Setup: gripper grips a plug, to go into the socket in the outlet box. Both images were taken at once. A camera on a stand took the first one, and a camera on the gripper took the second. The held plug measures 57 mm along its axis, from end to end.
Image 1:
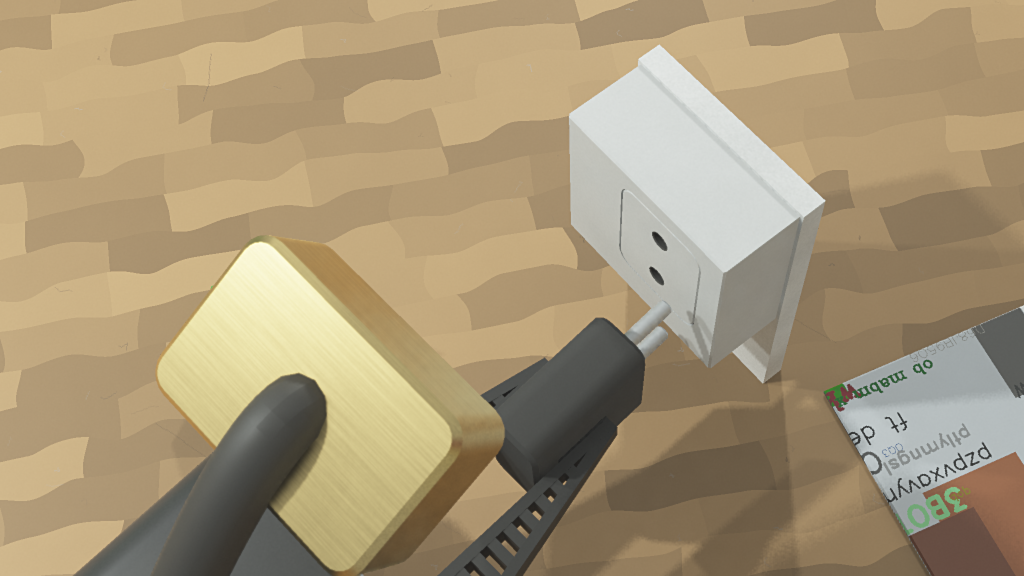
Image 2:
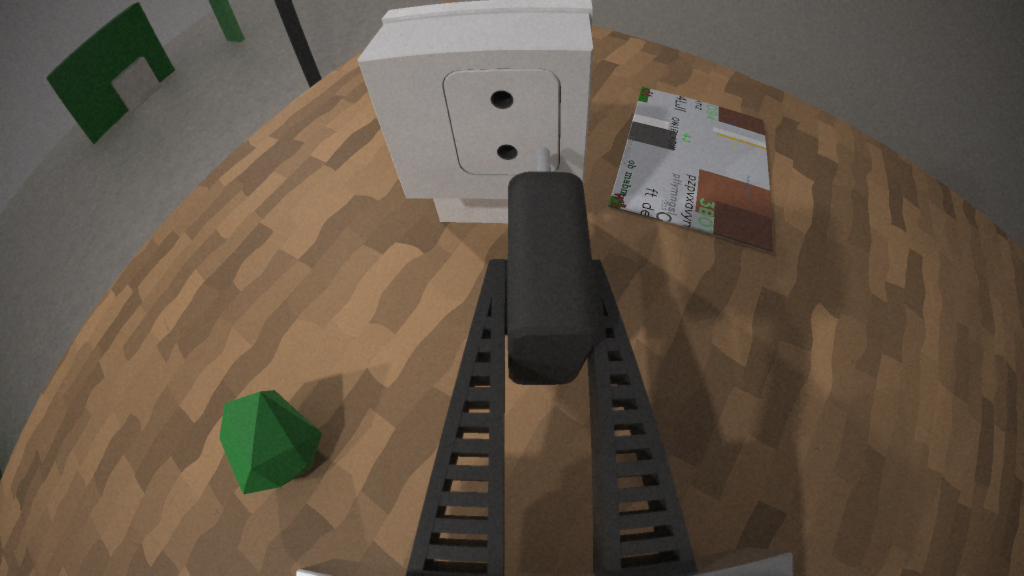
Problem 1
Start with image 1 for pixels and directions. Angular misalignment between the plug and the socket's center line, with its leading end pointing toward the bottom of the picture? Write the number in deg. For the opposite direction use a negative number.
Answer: -6
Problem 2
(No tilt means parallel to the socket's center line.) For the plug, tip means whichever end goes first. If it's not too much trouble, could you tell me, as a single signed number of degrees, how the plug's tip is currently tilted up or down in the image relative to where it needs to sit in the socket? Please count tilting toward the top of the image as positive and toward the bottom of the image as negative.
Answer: +6°
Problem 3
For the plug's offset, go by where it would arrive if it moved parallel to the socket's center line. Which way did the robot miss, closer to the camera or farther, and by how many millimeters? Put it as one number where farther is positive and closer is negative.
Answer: +9.1 mm
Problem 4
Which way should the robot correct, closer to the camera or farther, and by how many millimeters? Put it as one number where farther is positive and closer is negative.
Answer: -9.1 mm
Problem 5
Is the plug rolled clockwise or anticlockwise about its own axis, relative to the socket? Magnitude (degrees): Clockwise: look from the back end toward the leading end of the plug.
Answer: clockwise, 4°
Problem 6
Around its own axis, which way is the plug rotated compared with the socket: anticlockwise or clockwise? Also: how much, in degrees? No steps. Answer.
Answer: clockwise, 4°
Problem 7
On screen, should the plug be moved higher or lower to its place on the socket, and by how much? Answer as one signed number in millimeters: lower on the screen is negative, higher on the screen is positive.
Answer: +13.8 mm
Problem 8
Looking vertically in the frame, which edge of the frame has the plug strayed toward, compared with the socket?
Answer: The bottom edge
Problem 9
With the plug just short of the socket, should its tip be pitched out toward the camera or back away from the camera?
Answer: Back away from the camera
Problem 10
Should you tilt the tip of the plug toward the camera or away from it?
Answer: away
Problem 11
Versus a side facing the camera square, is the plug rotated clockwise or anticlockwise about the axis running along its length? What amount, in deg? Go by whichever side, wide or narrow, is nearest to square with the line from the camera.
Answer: anticlockwise, 13°
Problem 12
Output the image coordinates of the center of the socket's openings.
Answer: (658, 259)
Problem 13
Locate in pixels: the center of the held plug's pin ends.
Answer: (665, 318)
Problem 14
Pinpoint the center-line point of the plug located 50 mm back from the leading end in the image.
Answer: (531, 444)
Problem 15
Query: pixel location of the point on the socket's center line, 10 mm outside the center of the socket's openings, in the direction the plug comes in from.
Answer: (629, 280)
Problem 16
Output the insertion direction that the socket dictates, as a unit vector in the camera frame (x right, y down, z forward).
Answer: [0.78, -0.56, 0.26]
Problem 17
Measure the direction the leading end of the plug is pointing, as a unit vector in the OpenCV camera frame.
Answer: [0.72, -0.65, 0.23]
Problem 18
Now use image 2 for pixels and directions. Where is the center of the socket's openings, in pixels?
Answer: (504, 127)
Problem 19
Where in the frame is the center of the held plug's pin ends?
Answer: (539, 174)
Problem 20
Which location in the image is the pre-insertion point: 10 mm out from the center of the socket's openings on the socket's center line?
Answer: (500, 150)
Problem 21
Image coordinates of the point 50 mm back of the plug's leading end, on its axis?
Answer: (546, 336)
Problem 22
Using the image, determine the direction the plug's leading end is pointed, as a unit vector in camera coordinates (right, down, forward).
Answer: [0.00, -0.89, 0.46]
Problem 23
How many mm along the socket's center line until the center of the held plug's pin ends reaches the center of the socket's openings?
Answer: 5.2 mm
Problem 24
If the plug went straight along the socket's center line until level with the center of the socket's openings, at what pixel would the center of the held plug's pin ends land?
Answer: (540, 162)
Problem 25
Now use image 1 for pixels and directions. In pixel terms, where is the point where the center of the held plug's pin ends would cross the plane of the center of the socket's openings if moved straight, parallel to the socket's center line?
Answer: (679, 307)
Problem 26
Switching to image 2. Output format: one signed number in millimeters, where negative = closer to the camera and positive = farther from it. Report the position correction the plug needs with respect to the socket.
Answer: -12.0
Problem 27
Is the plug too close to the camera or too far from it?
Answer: Too far
